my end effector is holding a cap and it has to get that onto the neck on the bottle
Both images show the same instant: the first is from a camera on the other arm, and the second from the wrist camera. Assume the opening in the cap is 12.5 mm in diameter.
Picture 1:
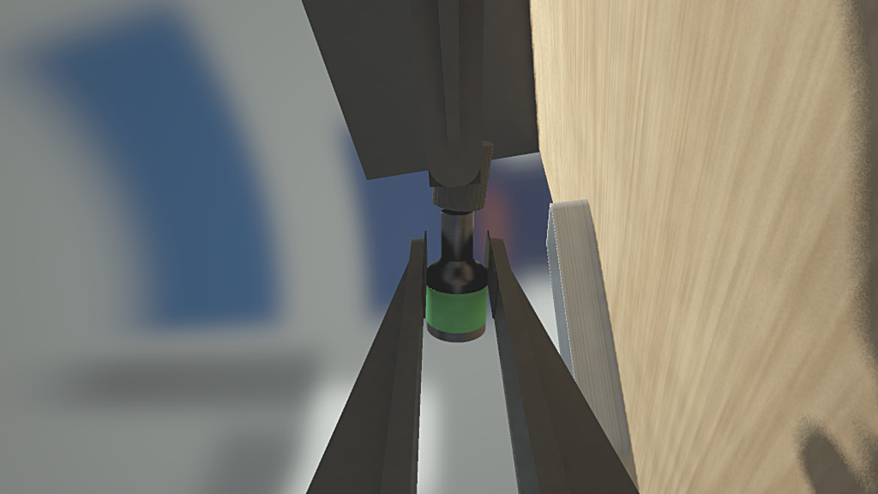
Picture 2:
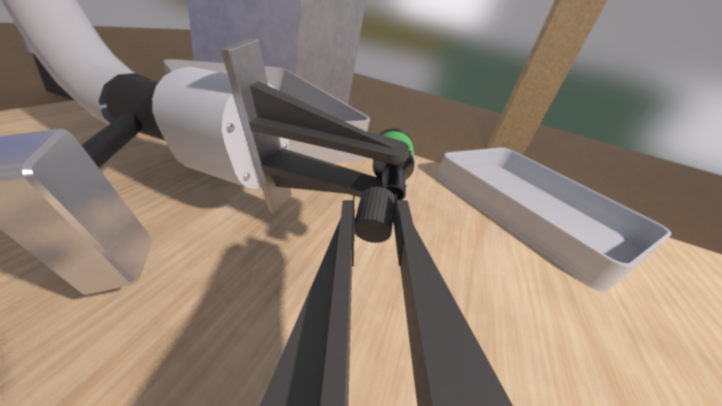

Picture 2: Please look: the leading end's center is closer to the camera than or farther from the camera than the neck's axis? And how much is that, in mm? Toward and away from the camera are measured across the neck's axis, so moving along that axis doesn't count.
Closer, 0.5 mm

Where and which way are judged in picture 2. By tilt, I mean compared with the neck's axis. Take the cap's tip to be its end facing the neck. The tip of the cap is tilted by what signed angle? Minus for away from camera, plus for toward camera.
+5°

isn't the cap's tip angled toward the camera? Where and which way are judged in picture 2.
yes
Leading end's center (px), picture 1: (458, 202)
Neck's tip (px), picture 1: (457, 210)
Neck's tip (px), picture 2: (394, 194)
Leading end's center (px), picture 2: (378, 199)
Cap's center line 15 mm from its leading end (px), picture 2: (373, 223)
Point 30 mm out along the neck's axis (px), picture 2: (395, 241)
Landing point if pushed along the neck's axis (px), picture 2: (378, 193)
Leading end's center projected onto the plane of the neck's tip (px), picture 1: (458, 216)

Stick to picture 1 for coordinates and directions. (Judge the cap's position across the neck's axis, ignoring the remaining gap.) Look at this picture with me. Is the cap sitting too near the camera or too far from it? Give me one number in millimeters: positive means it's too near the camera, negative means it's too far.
+7.8 mm
